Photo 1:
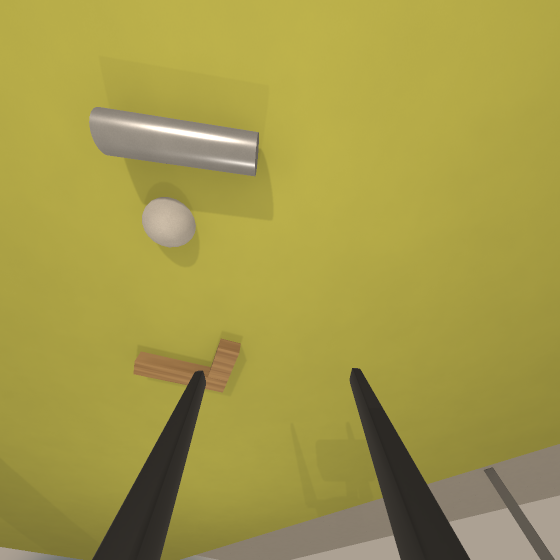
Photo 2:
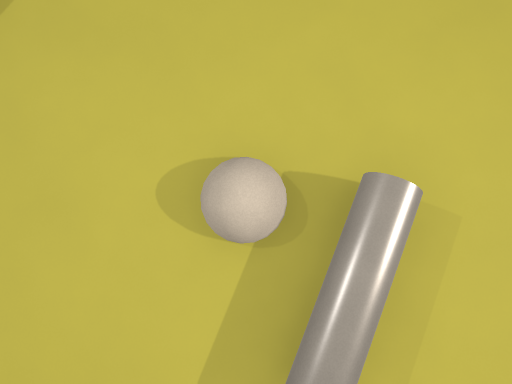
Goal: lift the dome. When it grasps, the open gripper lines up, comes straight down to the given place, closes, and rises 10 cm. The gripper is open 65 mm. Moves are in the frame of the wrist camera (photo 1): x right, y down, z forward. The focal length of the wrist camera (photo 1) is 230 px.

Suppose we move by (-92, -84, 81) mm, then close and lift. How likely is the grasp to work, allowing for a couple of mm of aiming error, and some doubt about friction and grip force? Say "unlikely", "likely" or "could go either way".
could go either way

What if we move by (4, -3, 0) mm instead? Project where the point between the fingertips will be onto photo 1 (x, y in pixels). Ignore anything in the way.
(285, 367)

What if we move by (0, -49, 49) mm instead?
(278, 269)

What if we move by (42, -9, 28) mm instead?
(351, 338)

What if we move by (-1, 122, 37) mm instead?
(277, 550)

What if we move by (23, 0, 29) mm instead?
(318, 354)

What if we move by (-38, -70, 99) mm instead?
(235, 248)

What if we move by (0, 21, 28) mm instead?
(278, 391)

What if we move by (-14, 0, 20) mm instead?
(251, 359)
